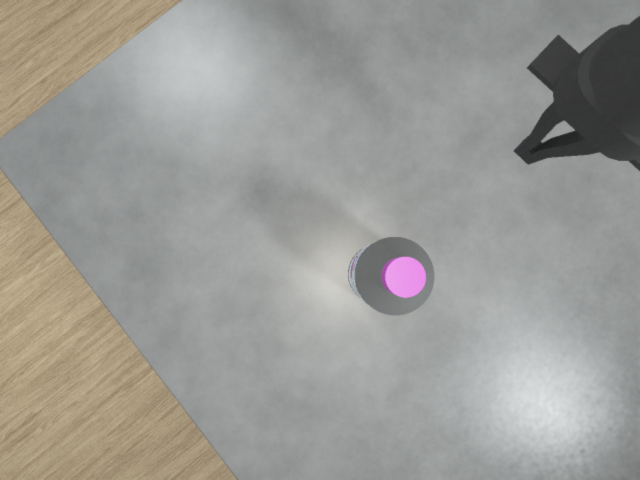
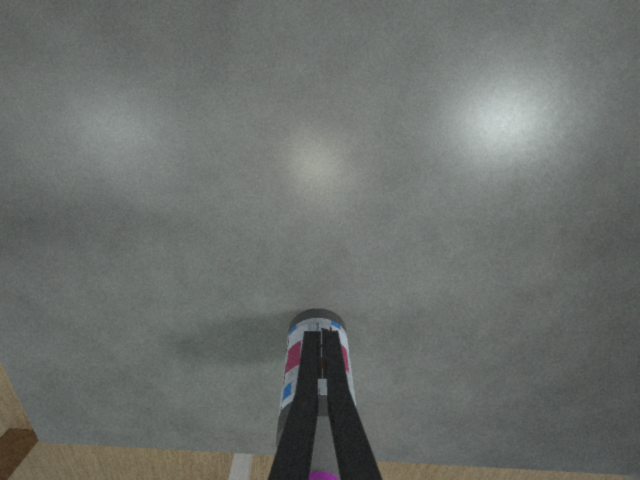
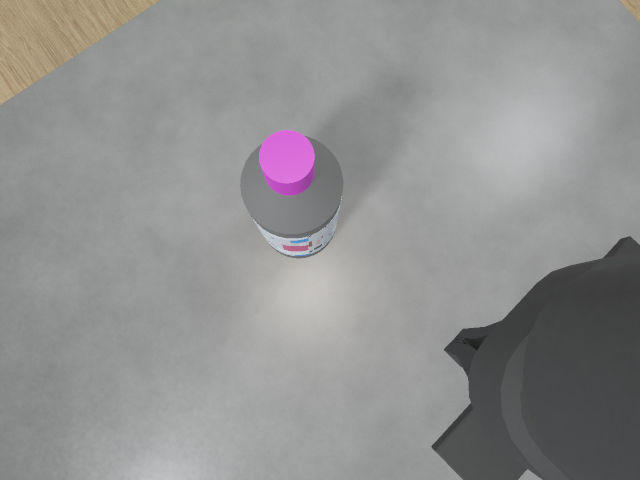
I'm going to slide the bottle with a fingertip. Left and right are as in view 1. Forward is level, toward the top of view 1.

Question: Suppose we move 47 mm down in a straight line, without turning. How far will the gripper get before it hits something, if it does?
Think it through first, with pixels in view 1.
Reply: Path of the gripper's tip: (526, 152) to (503, 165)
Height above the table: 146 mm to 99 mm
Nothing is in the way.
Answer: All the way
